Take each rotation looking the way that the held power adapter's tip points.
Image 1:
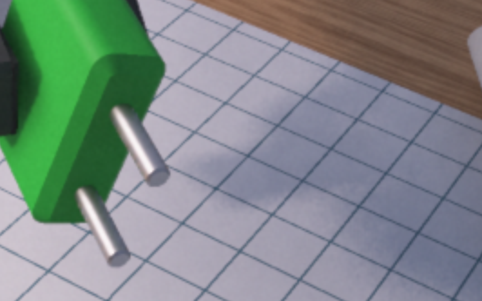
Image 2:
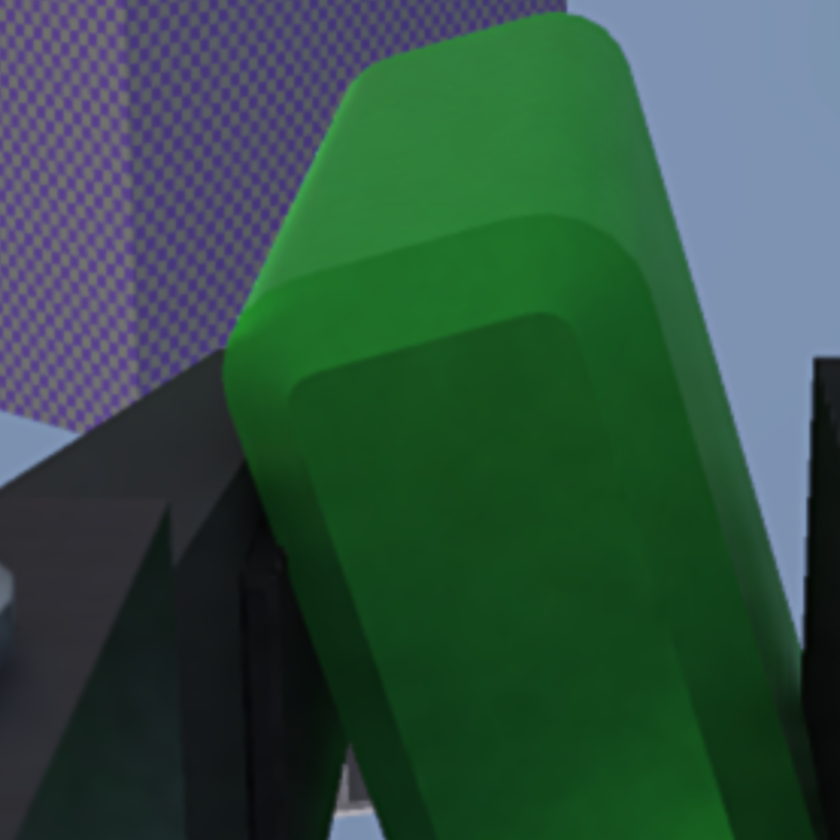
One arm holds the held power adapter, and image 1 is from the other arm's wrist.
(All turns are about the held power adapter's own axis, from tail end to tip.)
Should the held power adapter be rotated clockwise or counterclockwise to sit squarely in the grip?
Clockwise
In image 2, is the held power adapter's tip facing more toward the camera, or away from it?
Away
